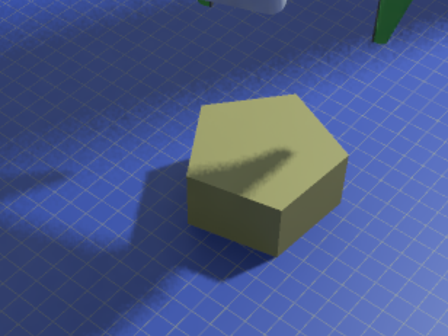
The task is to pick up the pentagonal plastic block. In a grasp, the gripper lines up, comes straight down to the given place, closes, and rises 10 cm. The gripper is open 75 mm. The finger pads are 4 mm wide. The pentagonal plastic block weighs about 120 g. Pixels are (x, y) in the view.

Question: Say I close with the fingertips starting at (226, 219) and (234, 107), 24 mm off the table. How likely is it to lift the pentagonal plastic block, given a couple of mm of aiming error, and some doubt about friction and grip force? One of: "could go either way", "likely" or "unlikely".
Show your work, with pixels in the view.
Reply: Way in: clear.
The fingers overlap it by 11 mm from their tips.
Width at the pads: 60 mm
Once gripped, the pads press on it about 20° from head-on.
Weight: about 120 g
Center of mass: (261, 171), 15 mm horizontally from the middle of where it's gripped
The pads can hold that.
Answer: likely
